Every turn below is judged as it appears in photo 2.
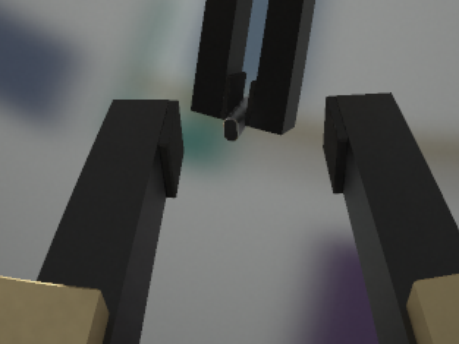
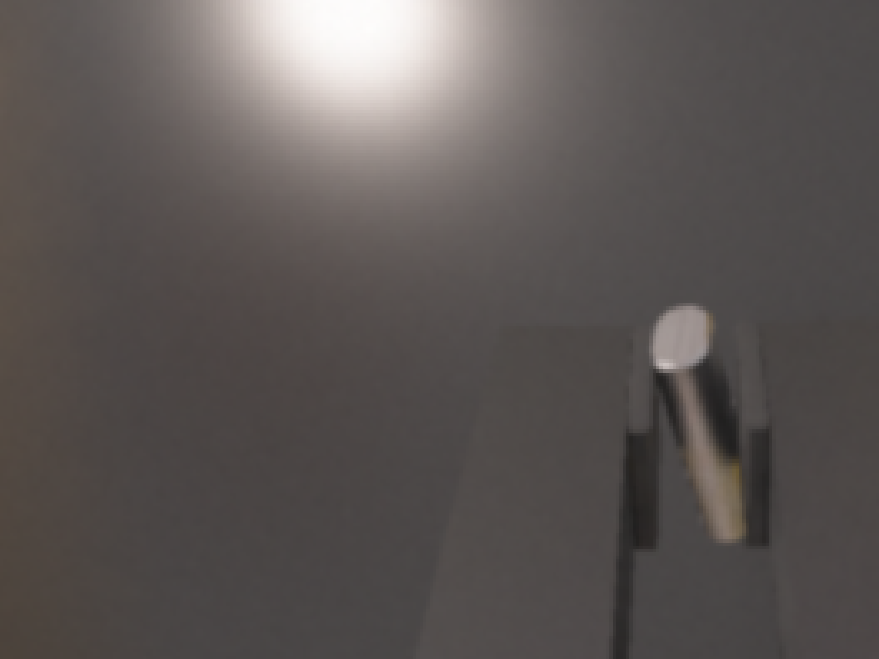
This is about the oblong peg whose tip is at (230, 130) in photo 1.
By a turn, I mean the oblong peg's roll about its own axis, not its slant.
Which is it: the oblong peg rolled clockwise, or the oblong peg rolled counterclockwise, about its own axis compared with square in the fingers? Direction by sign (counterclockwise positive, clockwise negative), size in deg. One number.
-7
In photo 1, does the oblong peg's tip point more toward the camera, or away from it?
toward
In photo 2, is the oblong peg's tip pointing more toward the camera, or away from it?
away
